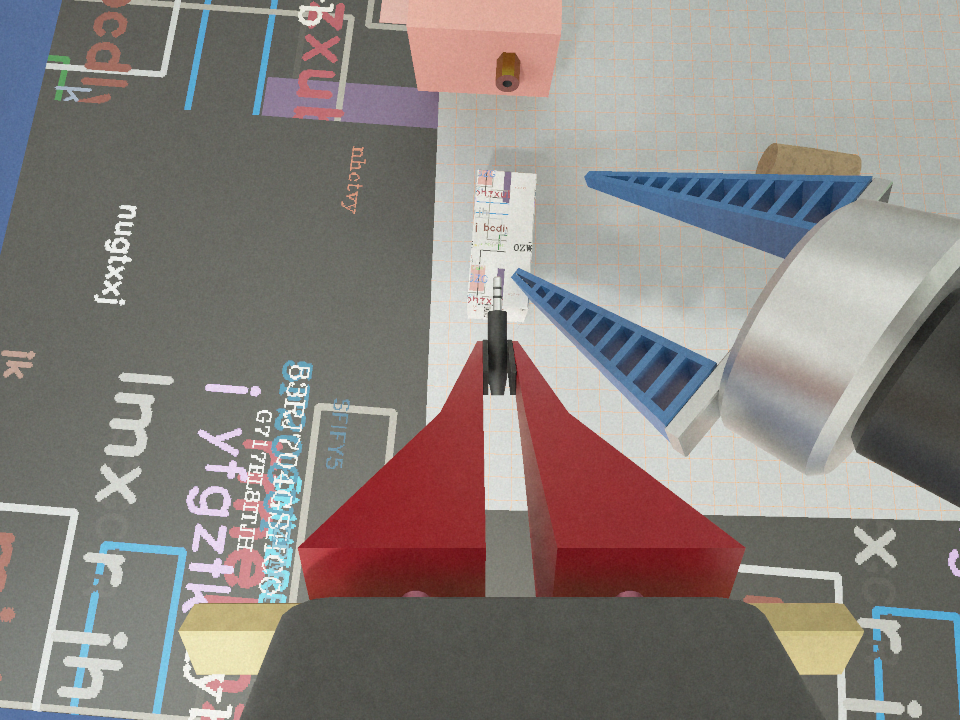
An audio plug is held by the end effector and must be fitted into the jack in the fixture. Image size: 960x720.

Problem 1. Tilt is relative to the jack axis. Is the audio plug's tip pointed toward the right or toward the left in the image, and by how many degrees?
Toward the left, 3°
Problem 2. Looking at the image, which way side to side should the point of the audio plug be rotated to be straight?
Right
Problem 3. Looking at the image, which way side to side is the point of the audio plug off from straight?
Left
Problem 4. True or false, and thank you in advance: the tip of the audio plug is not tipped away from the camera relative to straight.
True
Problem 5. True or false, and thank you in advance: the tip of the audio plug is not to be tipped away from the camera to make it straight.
False
